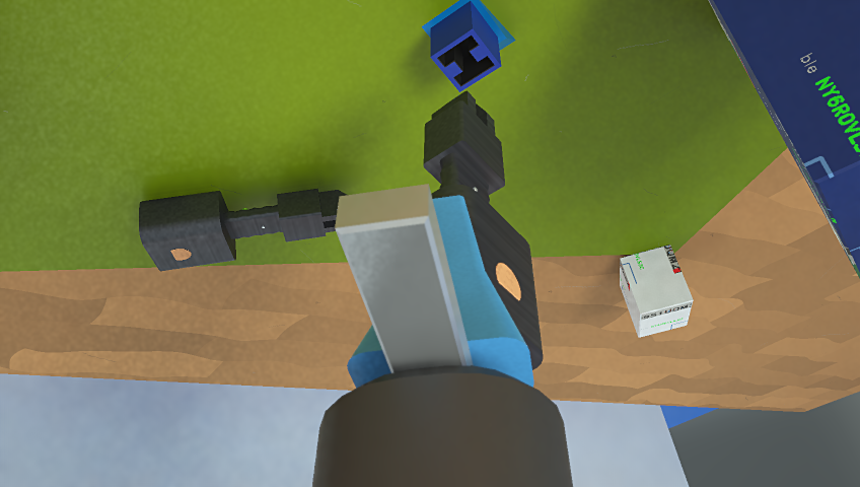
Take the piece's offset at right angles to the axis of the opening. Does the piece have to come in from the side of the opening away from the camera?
No
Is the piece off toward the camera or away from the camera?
toward the camera
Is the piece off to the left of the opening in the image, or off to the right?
It's off to the left.
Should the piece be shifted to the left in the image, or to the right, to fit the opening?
It should be shifted to the right.
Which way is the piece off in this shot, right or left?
It's off to the left.
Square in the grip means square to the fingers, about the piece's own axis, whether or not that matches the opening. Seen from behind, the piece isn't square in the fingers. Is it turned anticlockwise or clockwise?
anticlockwise
